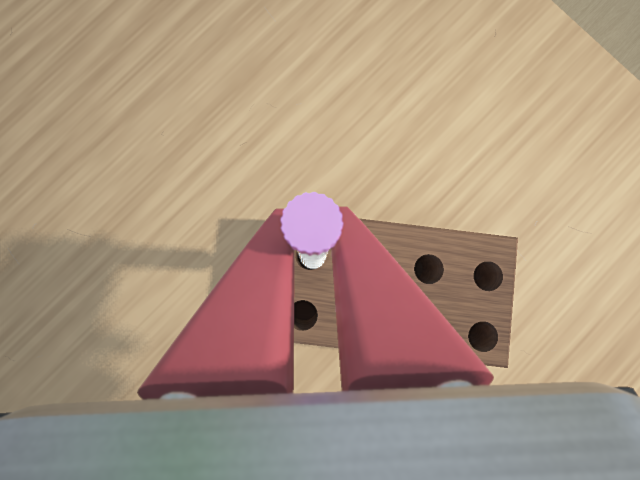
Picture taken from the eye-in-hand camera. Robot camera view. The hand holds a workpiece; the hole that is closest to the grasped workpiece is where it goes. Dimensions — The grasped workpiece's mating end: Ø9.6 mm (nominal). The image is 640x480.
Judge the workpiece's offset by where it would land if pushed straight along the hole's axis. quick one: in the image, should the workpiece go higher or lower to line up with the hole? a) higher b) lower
a
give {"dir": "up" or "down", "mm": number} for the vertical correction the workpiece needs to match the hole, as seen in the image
{"dir": "up", "mm": 0.9}
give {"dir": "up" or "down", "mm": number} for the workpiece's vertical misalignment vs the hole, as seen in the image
{"dir": "down", "mm": 0.9}
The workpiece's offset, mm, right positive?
1.3 mm
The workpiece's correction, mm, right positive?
-1.3 mm
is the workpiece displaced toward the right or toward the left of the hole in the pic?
toward the right
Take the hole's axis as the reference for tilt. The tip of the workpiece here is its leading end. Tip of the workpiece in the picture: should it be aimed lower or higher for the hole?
higher
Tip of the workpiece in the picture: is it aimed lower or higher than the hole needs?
lower
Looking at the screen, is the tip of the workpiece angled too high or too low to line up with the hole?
Too low
